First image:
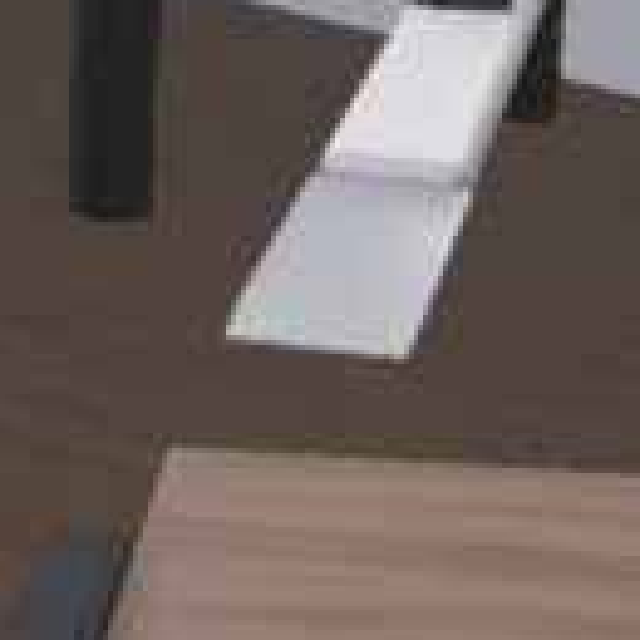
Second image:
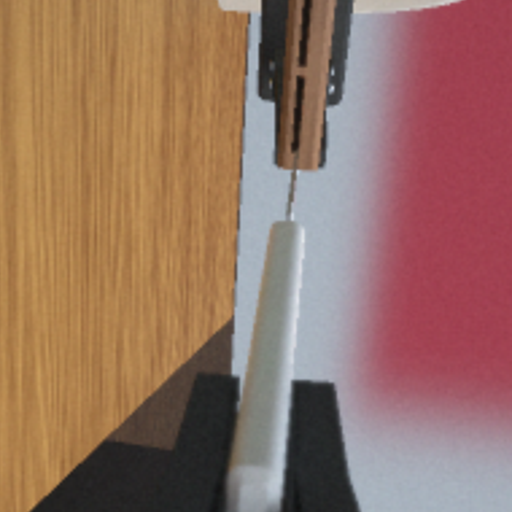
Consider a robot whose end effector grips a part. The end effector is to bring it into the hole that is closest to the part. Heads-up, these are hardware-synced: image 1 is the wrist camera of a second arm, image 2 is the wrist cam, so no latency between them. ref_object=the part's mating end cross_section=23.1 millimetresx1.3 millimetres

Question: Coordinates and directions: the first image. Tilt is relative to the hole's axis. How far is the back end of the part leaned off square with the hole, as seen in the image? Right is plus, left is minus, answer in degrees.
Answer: 7°

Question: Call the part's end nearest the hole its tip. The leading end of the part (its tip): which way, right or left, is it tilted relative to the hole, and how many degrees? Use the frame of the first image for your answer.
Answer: Left, 7°

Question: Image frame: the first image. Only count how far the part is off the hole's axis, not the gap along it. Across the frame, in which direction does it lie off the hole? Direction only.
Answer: left

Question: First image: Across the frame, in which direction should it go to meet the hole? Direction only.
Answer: right

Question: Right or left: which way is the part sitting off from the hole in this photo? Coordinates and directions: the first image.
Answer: left
